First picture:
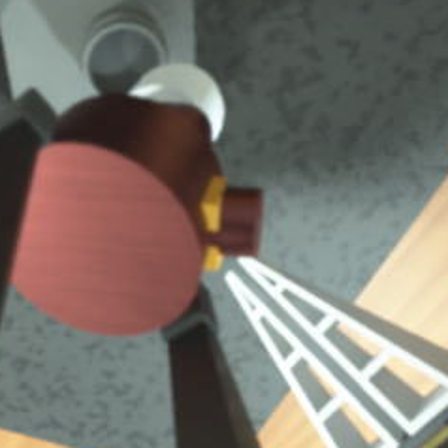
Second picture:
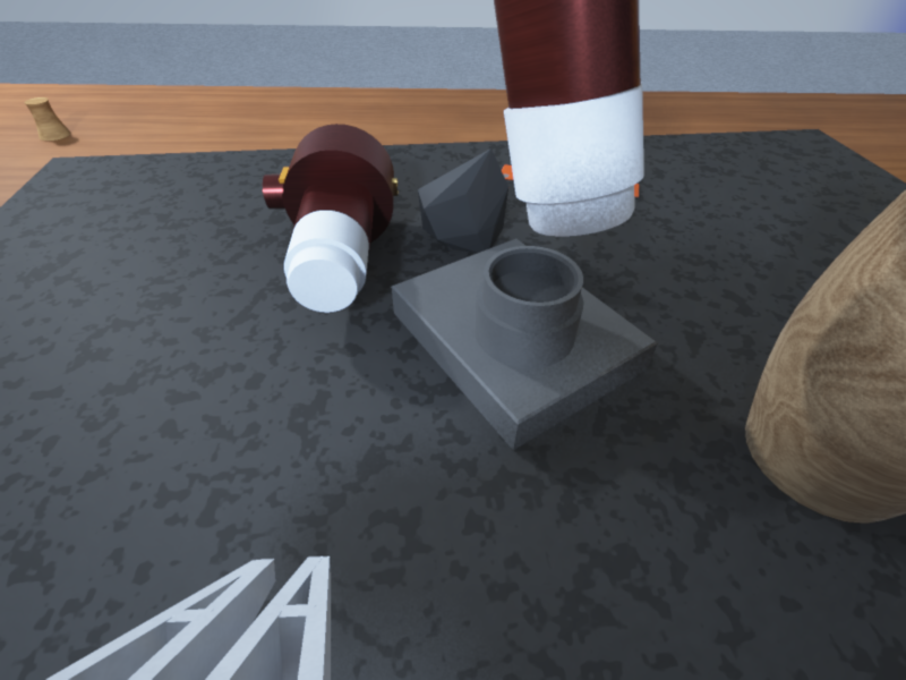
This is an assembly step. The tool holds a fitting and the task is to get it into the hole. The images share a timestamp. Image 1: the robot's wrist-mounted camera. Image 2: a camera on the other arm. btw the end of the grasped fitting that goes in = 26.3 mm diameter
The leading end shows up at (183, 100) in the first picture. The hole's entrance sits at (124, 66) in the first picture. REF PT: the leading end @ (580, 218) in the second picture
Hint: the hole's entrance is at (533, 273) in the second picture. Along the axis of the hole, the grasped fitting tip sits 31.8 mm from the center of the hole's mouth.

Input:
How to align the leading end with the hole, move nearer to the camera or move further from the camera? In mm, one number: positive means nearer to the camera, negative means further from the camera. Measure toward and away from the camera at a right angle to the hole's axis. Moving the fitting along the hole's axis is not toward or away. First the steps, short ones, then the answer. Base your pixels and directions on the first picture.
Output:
The first picture: leading end at (183, 100), hole at (124, 66)
The second picture: leading end at (580, 218), hole at (533, 273)
Let g be the gap along the axis, d the offset away from the first picture's camera, and s the offset to the right in the first picture
s ≈ 18.1 mm
In the first picture it looks 12.9 mm out along the axis: 0.25 g + 0.96 d - 0.15 s = 12.9
In the second picture it looks 15.5 mm out along the axis: 0.81 g - 0.48 d - 0.35 s = 15.5
Solving: g = 31.7 mm, d = 8.0 mm
Final answer: 8.0
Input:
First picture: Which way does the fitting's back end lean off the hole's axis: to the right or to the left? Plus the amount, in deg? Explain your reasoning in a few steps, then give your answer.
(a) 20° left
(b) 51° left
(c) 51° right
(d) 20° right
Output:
Leading end at (183, 100)
50 mm back along its center line: (141, 165)
If it were straight, that would be at (203, 157)
The difference has a component of 62.1 px to the left
At about 3.71 px/mm, that's 62.1 / 3.71 = 16.7 mm
Its back end leans asin(16.7 / 50) = 20° that way, so its leading end points to the right
Final answer: a
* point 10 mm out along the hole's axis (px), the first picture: (125, 73)
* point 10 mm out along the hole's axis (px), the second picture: (537, 248)
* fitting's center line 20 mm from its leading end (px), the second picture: (573, 137)
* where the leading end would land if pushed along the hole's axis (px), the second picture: (560, 311)
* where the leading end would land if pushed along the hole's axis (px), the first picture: (174, 75)
